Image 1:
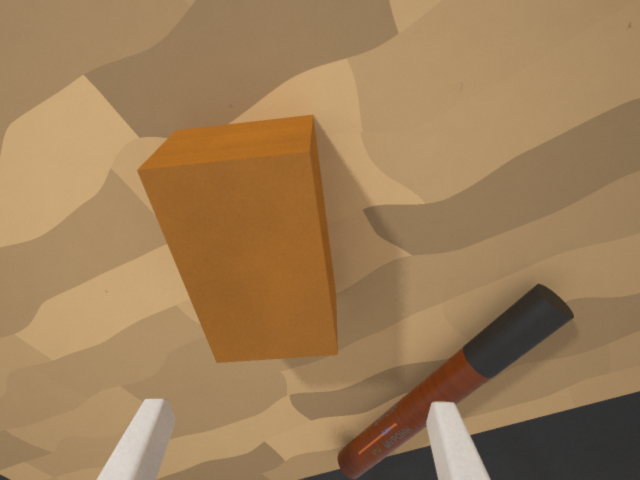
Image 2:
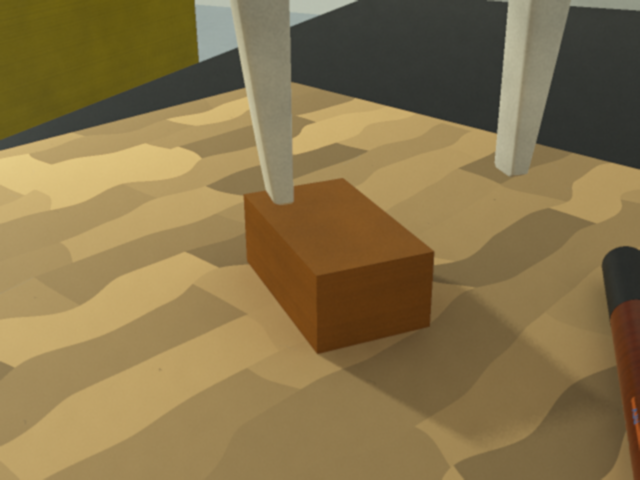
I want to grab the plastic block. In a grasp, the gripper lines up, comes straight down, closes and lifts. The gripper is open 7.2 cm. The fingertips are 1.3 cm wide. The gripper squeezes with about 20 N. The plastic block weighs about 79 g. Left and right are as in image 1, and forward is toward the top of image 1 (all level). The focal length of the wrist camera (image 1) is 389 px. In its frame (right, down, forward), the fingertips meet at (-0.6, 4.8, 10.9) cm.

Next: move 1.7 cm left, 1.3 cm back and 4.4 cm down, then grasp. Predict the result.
It slips out as the fingers close.

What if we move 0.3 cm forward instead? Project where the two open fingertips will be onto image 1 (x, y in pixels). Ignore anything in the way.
(169, 403) and (430, 406)

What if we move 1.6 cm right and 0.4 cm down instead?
(231, 397) and (481, 400)
